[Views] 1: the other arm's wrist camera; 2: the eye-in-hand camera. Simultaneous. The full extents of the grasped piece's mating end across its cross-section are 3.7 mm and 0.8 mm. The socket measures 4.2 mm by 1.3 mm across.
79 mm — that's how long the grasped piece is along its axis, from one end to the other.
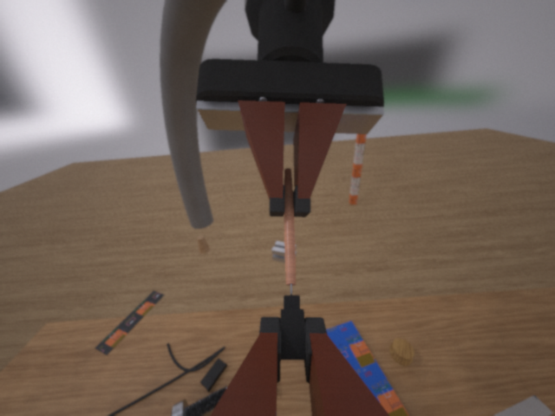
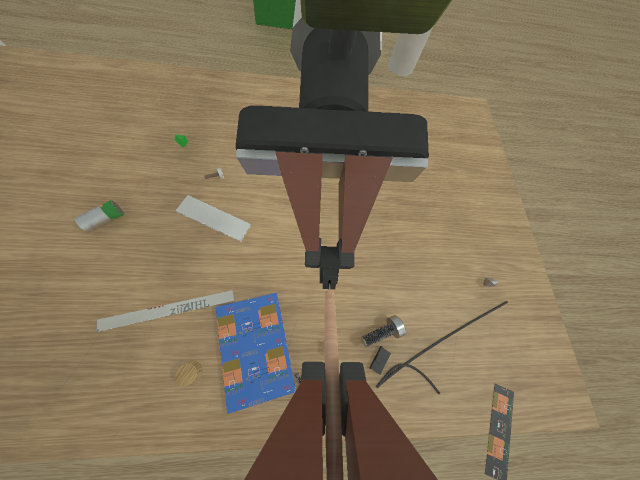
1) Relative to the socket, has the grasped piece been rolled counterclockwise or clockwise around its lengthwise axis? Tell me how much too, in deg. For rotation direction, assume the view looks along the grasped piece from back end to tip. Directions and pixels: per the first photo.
Unclear from this view: somewhere between 11° clockwise and 36° counterclockwise. I'd look again from closer, or from another side.
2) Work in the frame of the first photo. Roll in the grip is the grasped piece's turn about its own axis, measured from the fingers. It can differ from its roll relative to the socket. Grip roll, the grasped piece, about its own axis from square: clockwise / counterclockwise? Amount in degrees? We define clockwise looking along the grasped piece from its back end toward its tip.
Hard to tell from this view: probably between 40° clockwise and 8° counterclockwise. I'd look again from closer, or from another side.
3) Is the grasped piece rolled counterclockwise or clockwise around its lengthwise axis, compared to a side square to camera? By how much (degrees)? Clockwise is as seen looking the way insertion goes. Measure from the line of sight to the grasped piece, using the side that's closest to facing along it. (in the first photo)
Hard to tell from this view: somewhere between 10° clockwise and 51° counterclockwise. I'd look again from closer, or from another side.
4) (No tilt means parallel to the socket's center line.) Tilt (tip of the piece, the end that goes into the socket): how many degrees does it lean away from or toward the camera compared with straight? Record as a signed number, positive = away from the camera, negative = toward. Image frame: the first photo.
-6°
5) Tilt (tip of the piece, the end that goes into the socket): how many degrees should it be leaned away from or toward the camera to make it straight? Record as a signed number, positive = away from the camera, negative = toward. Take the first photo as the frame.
6°
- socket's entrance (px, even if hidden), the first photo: (291, 295)
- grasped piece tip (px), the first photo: (291, 294)
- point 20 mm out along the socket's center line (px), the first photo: (290, 253)
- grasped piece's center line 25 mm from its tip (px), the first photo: (289, 245)
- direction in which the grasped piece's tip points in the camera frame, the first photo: [-0.01, 0.85, -0.53]
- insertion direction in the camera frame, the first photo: [-0.01, 0.90, -0.43]
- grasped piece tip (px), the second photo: (329, 285)
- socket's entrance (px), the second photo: (329, 283)
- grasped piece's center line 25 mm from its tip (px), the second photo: (330, 329)
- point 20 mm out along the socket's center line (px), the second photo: (330, 314)
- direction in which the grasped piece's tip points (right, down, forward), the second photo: [0.01, -0.67, 0.74]
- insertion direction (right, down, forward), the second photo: [0.00, -0.59, 0.81]
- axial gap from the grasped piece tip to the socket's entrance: 0.3 mm
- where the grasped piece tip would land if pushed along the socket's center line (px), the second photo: (329, 284)
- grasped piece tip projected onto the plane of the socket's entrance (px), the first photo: (291, 295)
